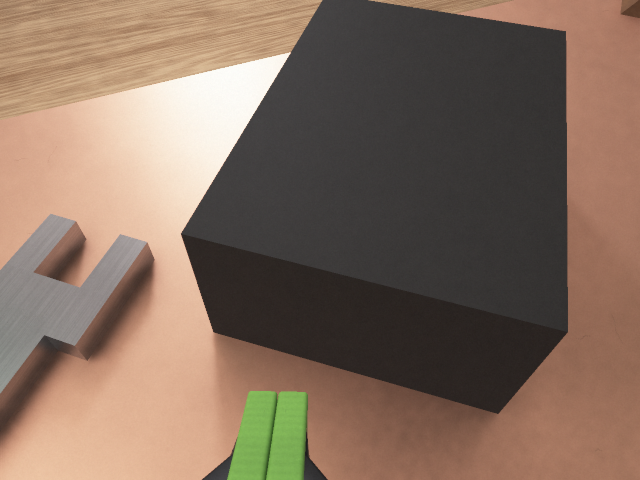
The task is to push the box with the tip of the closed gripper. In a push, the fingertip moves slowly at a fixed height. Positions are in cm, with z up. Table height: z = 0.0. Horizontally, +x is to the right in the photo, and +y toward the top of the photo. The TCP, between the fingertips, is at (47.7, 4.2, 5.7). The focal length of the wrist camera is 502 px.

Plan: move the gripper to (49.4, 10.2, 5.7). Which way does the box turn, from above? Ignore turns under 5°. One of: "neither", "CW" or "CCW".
neither

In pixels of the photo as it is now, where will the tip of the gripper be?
(336, 239)

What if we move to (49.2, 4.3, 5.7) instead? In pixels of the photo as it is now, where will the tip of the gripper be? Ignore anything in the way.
(334, 416)

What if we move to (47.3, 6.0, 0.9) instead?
(276, 414)

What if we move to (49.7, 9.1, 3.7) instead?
(345, 298)

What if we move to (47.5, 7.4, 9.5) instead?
(267, 233)

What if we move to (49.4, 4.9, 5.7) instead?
(341, 394)
